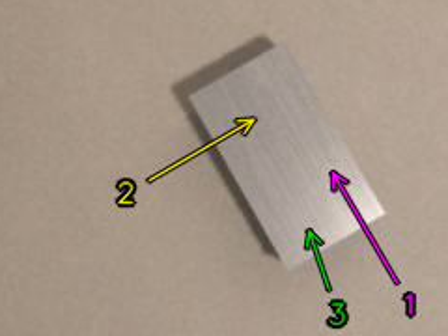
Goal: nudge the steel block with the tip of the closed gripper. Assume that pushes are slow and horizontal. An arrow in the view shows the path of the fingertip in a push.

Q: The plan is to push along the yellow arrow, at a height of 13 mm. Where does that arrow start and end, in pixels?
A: From [149, 180] to [253, 119]

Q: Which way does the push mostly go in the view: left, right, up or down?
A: right

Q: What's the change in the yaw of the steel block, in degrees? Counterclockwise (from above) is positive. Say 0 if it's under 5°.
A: -37
